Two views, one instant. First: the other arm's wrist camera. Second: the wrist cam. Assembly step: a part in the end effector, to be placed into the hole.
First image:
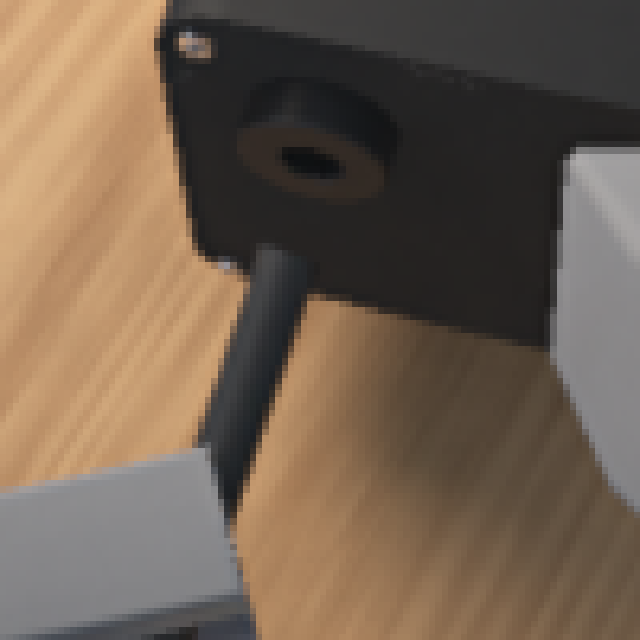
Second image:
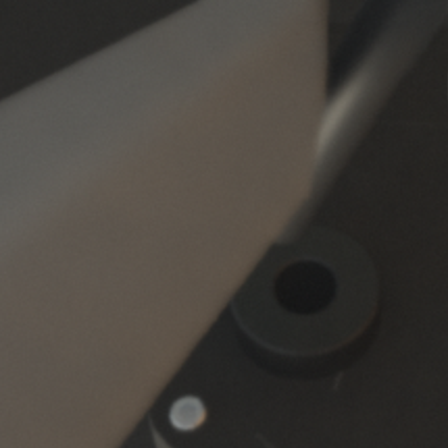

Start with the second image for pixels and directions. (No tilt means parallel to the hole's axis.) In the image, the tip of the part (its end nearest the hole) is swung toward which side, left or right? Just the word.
left
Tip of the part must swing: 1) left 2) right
2
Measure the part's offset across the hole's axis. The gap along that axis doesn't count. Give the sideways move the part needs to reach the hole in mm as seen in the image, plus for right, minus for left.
+2.4 mm
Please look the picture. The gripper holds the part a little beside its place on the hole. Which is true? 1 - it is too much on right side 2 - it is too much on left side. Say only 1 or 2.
2
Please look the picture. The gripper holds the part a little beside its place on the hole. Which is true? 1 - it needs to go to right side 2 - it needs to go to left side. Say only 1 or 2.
1
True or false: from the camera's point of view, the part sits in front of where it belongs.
False
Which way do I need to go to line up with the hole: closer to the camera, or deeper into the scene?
Closer to the camera.
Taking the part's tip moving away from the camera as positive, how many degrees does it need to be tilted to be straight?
-8°
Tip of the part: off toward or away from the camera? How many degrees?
Away, 8°
